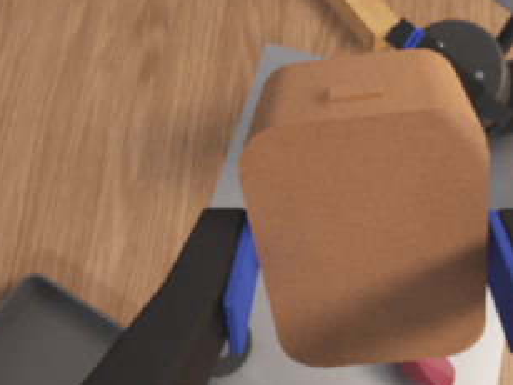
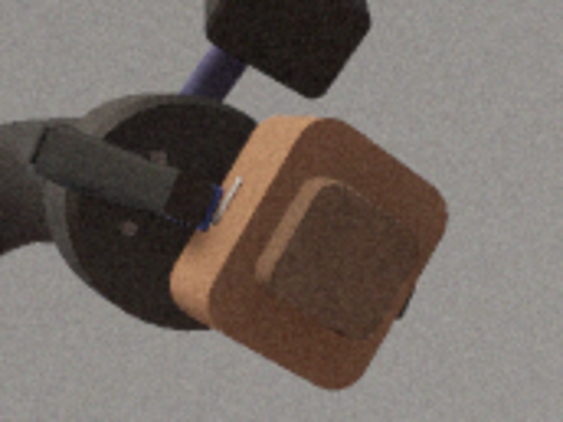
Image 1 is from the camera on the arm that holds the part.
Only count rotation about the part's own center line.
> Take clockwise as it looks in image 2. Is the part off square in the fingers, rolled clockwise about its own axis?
Yes
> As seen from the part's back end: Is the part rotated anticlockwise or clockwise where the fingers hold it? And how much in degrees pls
7 degrees anticlockwise
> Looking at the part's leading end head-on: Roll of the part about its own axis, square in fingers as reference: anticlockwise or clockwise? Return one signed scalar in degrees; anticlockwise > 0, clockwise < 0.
-7
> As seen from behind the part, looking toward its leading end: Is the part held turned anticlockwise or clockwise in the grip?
Anticlockwise
